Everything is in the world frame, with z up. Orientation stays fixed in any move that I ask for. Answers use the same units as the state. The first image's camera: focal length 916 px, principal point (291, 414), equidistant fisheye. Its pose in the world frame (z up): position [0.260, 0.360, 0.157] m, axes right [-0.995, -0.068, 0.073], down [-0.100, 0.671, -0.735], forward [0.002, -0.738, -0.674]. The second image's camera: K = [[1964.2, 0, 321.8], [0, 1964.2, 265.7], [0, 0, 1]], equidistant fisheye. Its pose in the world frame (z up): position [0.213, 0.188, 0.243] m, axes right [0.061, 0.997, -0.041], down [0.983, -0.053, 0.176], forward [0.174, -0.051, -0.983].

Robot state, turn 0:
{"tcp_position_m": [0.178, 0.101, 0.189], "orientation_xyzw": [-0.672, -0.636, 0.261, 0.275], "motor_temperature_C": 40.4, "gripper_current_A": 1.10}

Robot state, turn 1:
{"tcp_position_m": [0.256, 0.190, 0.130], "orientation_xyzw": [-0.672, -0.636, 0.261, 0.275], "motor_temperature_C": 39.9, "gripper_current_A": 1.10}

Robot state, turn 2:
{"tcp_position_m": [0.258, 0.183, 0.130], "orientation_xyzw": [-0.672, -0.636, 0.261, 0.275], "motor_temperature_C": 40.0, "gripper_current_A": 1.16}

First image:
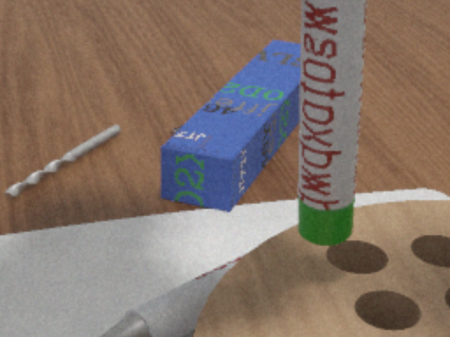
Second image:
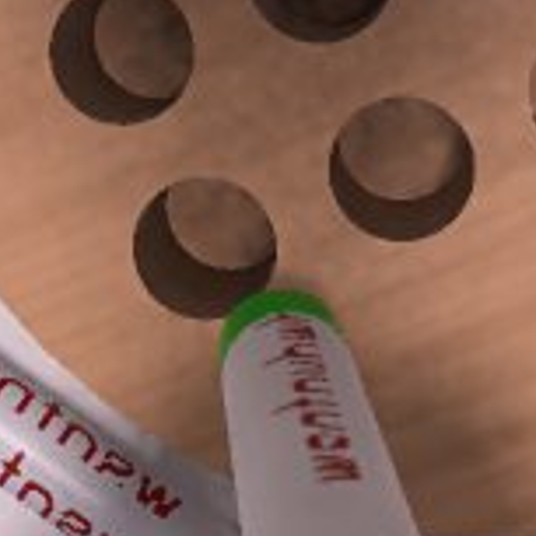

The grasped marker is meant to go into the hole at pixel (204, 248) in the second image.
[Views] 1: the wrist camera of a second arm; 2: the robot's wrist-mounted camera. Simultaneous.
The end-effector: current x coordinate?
0.258 m

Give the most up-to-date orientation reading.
[-0.672, -0.636, 0.261, 0.275]
